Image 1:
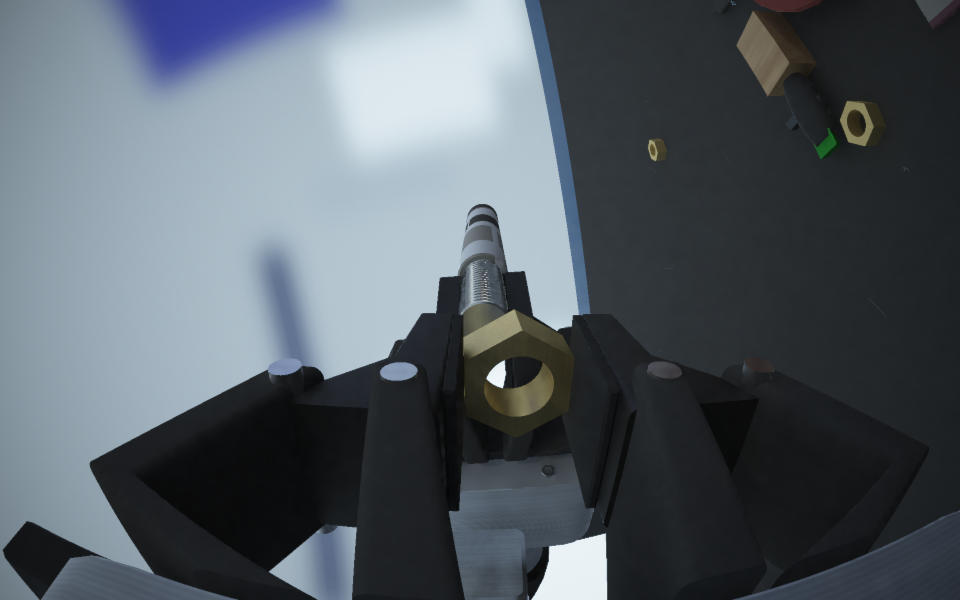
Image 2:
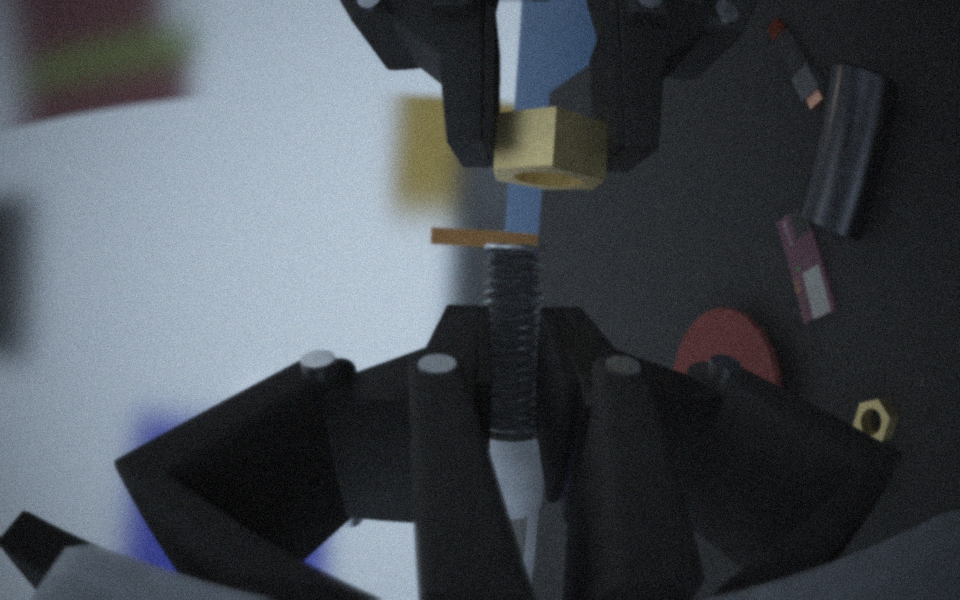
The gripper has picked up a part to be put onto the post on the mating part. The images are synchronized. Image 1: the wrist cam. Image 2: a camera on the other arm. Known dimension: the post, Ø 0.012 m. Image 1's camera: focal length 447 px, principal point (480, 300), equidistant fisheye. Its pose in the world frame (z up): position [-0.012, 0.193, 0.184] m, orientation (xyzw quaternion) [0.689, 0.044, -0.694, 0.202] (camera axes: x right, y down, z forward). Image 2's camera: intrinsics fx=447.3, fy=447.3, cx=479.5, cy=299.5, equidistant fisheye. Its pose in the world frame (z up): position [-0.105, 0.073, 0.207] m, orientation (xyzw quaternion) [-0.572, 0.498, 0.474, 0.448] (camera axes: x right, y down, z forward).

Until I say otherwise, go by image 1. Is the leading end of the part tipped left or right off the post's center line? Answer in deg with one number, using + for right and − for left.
-4
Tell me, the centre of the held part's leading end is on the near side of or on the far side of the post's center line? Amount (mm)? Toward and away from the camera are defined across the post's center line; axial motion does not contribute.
far side, 2.7 mm
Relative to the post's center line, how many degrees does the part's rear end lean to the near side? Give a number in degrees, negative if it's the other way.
1
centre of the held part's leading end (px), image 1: (512, 361)
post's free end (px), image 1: (483, 326)
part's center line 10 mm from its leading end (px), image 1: (519, 387)
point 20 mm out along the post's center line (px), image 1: (484, 371)
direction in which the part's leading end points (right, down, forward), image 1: [-0.06, -0.33, 0.94]
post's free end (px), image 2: (515, 244)
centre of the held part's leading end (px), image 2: (547, 179)
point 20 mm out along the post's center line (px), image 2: (517, 139)
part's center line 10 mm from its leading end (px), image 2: (551, 127)
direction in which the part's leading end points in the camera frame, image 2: [-0.09, 0.99, 0.09]
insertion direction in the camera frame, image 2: [-0.02, 0.99, 0.10]
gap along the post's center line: 11.9 mm
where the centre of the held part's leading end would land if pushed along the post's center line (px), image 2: (546, 245)
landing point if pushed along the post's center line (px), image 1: (508, 335)
